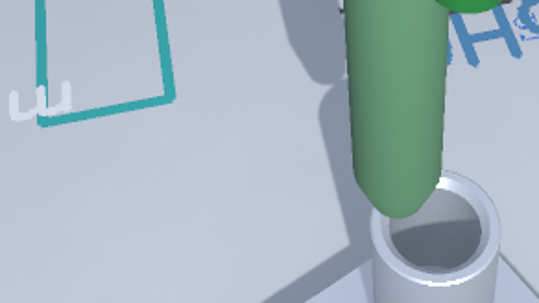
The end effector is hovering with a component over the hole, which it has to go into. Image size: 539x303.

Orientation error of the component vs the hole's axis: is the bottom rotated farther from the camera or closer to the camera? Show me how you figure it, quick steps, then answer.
If it were straight, the component would be seen about 32° from end-on
It's seen about 29° from end-on
Its top leans 32 - 29 = 3° closer to the camera, so its bottom points farther from the camera
=> Farther
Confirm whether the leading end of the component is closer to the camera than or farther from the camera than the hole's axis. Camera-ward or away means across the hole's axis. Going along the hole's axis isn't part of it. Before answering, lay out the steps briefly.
Bottom at (397, 193), hole at (435, 223)
Gap along the axis ≈ 10.5 mm
Pushed straight in, it lands at (397, 226)
Its miss has a component of 4.4 px closer to the camera
Scale that way ≈ 5.11 px/mm
Offset = 4.4 / 5.11 = 0.9 mm
=> Closer
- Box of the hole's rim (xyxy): [388, 183, 481, 266]
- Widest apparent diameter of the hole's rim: 94 px
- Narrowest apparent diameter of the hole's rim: 82 px
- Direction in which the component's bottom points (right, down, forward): [0.09, 0.70, 0.71]
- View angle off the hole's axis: 30 deg
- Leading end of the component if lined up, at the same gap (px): (436, 191)
